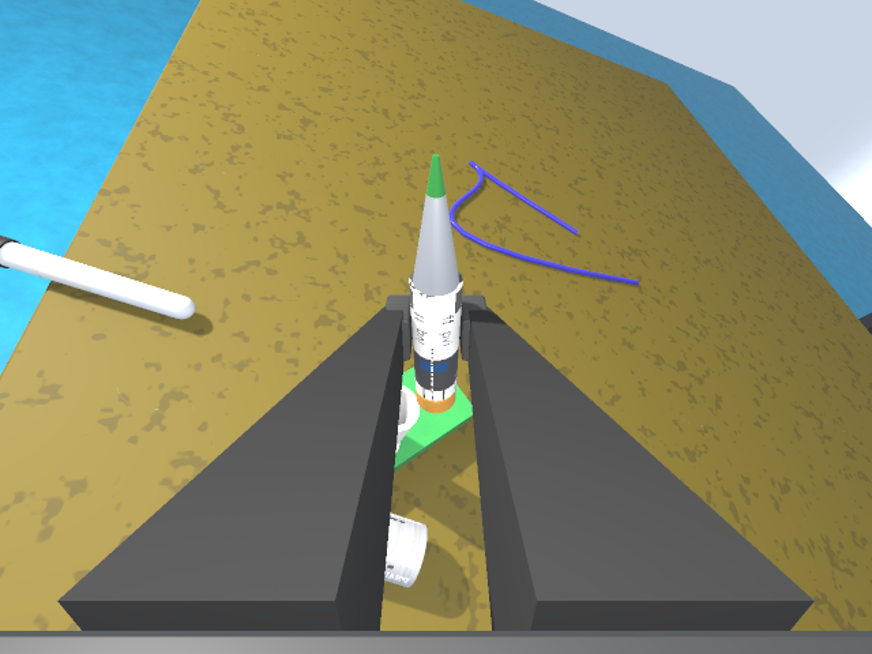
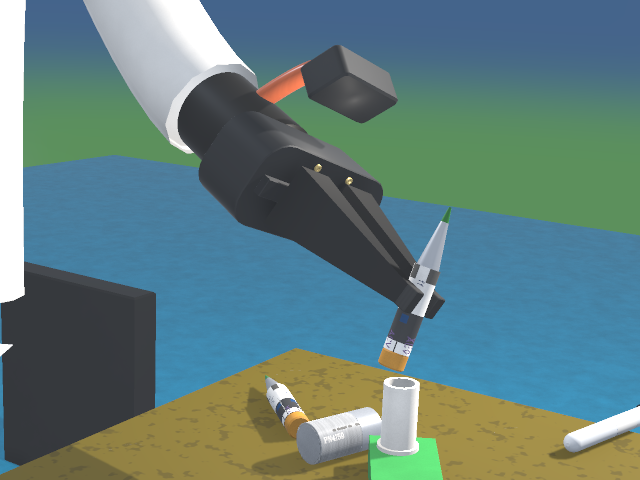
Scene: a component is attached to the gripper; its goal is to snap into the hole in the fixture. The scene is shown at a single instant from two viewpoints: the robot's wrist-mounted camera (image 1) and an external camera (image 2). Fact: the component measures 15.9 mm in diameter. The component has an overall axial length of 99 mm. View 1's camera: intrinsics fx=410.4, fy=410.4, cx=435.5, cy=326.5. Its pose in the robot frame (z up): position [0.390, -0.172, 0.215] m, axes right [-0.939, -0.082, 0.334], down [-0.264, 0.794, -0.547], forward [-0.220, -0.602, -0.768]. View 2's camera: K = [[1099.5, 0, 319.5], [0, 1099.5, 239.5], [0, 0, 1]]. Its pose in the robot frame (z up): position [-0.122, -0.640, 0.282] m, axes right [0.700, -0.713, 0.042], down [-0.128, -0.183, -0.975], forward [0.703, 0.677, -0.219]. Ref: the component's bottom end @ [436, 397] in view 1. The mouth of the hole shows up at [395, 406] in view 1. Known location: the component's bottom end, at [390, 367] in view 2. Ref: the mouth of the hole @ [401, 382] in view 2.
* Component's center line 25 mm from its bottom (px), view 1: [436, 359]
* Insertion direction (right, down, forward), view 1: [-0.33, 0.55, 0.77]
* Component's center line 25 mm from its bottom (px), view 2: [405, 327]
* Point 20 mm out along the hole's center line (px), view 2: [403, 350]
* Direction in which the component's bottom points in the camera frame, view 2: [-0.35, 0.94, 0.03]
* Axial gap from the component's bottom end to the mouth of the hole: 13.0 mm
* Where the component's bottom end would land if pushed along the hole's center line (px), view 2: [388, 388]
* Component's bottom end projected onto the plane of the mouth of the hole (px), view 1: [425, 410]
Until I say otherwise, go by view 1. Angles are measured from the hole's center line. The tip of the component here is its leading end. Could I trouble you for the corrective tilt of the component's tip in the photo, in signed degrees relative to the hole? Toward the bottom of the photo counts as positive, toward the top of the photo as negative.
-7°
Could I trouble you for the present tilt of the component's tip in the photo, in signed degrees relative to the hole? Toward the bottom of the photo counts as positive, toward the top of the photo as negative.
+7°
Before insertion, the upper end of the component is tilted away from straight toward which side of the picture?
Left
